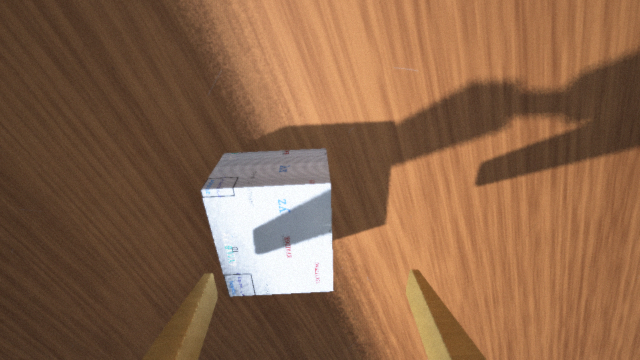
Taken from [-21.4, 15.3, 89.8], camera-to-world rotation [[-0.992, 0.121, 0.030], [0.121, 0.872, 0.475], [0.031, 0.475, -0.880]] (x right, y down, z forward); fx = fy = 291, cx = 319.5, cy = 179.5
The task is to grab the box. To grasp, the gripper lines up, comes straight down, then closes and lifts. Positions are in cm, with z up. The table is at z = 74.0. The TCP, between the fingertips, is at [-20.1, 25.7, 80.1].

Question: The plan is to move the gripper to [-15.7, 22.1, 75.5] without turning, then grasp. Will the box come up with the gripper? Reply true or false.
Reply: false

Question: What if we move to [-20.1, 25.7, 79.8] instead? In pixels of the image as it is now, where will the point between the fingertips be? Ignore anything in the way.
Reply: [312, 275]

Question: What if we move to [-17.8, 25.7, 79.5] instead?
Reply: [265, 276]

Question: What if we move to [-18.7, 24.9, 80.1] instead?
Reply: [279, 271]

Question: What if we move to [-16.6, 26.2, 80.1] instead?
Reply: [240, 297]

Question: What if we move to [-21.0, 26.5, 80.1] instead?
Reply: [332, 290]

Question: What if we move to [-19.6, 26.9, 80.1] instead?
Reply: [305, 299]

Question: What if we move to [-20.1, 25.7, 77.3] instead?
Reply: [312, 242]
